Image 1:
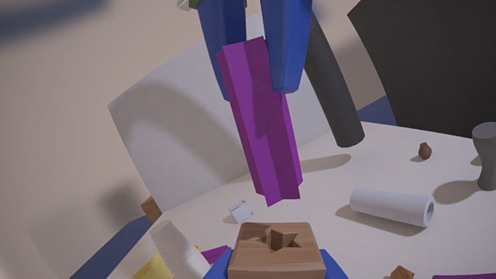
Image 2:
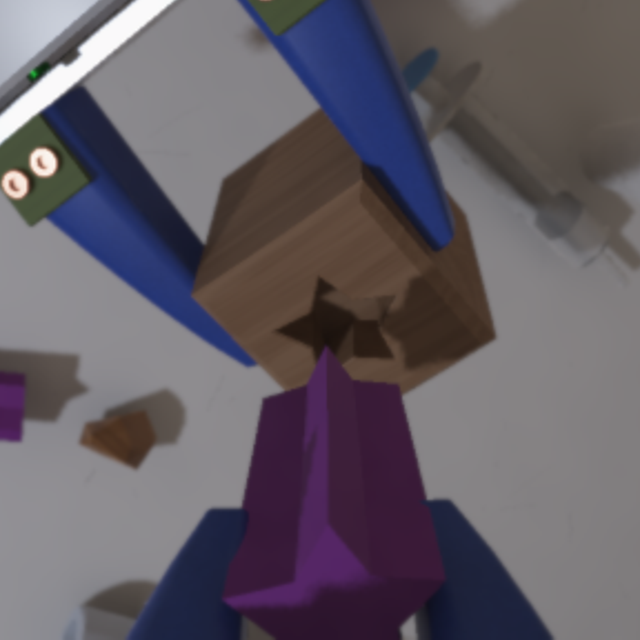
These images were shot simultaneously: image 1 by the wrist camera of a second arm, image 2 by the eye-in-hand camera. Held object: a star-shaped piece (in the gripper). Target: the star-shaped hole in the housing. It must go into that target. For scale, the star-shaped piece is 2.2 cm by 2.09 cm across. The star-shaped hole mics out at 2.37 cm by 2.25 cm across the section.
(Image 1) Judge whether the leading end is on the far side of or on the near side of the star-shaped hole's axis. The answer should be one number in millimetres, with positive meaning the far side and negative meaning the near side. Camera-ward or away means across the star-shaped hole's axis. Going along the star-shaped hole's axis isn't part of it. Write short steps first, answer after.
Image 1: leading end at [280, 191], star-shaped hole at [279, 239]
Image 2: leading end at [332, 411], star-shaped hole at [341, 330]
Let g be the gap along the axis, d the offset away from image 1's camera, and s the offset to the right in image 1
s ≈ 0.1 mm
In image 1 it looks 21.0 mm out along the axis: 0.86 g + 0.51 d = 21.0
In image 2 it looks -1.2 mm across the axis (right is positive): 0.56 d - 0.83 s = -1.2
Solving: g = 25.6 mm, d = -2.0 mm
Answer: -2.0

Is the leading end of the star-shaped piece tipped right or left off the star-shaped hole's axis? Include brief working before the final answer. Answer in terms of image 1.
Leading end at [280, 191]
50 mm back along its center line: [251, 75]
If it were straight, that would be at [280, 75]
The difference has a component of 26.3 px left
At about 2.53 px/mm, that's 26.3 / 2.53 = 10.4 mm
Its back end leans asin(10.4 / 50) = 12° that way, so its leading end points right
Answer: right

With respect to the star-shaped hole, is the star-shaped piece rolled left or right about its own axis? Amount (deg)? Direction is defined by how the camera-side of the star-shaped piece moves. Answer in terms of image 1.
14° left

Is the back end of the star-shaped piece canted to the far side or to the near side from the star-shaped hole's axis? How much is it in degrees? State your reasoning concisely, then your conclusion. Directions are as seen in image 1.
If it were straight, the star-shaped piece would be seen about 72° from end-on
It's seen about 57° from end-on
Its back end leans 72 - 57 = 15° to the near side, so its leading end points to the far side
Answer: 15° to the near side
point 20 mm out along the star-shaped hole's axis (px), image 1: [280, 201]
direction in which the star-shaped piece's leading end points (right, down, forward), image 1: [0.26, 0.92, 0.29]
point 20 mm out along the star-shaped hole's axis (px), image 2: [340, 397]
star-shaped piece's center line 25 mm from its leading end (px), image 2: [334, 474]
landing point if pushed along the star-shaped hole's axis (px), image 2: [335, 323]
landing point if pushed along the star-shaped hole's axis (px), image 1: [279, 241]

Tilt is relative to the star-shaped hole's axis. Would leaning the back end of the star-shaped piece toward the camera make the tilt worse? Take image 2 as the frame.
Yes

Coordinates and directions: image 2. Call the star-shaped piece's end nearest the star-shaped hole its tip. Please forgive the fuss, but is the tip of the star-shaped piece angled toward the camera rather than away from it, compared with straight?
No
